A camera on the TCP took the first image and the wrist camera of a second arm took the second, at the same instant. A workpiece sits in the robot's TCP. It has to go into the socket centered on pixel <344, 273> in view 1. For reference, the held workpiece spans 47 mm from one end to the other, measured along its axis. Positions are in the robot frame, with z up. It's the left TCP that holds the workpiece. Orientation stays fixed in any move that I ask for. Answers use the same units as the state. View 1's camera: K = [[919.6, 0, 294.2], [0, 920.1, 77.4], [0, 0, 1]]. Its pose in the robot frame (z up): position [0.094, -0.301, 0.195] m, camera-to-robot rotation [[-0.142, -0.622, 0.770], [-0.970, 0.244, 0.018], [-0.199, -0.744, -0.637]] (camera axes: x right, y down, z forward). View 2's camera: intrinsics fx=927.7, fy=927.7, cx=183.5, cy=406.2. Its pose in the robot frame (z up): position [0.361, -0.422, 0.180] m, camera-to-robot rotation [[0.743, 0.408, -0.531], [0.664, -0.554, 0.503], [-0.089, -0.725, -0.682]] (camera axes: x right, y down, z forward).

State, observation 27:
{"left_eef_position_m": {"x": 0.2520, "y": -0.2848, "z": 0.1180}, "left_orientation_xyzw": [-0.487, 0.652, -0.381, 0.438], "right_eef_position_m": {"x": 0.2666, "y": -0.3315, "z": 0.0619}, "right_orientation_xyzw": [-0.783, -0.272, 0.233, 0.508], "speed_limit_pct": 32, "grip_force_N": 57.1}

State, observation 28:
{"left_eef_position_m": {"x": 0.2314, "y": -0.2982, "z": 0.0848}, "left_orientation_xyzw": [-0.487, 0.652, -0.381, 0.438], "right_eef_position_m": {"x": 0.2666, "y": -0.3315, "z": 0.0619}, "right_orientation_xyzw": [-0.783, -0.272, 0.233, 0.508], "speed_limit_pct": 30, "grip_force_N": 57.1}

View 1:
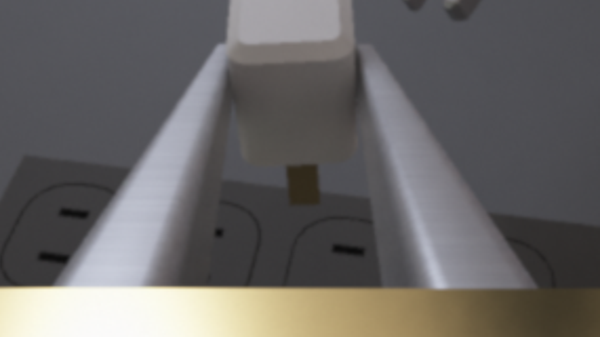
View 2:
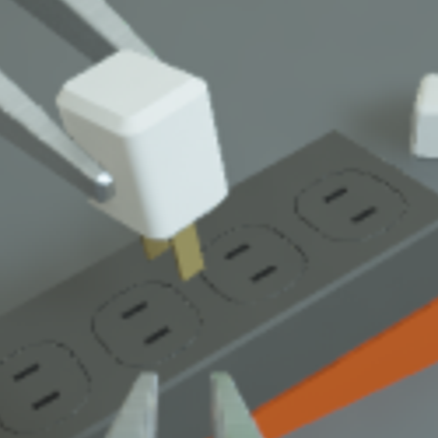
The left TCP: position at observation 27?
{"x": 0.2520, "y": -0.2848, "z": 0.1180}
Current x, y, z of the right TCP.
{"x": 0.2666, "y": -0.3315, "z": 0.0619}
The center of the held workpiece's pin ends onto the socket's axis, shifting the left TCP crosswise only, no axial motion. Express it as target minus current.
{"x": -0.0112, "y": -0.0062, "z": -0.0017}
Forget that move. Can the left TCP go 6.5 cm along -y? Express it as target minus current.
{"x": 0.0000, "y": -0.0650, "z": 0.0000}
